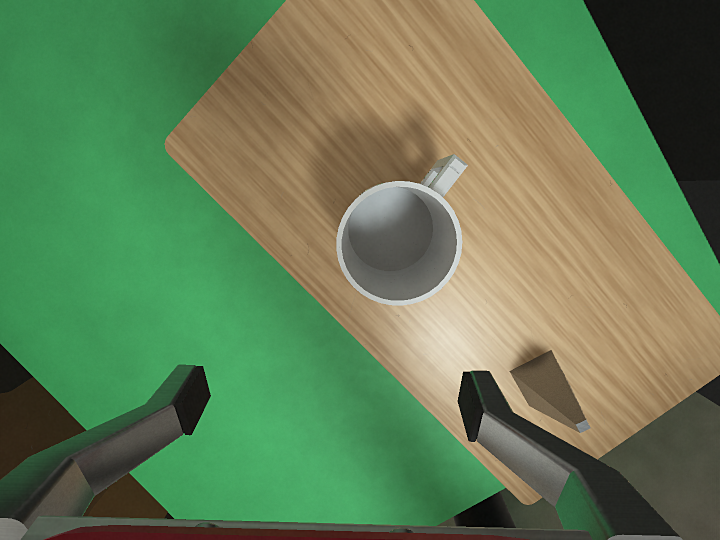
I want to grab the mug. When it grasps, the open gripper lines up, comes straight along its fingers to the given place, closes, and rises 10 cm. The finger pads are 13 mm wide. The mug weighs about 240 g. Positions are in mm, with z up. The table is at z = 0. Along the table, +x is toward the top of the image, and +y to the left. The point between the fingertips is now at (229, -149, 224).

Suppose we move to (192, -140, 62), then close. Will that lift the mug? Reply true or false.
false

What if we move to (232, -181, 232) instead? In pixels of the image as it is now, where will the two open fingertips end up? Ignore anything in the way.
(301, 385) and (576, 391)

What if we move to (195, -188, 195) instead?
(337, 418) and (531, 422)

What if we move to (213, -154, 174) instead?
(267, 354) and (441, 357)

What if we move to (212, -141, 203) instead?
(214, 390) and (422, 394)
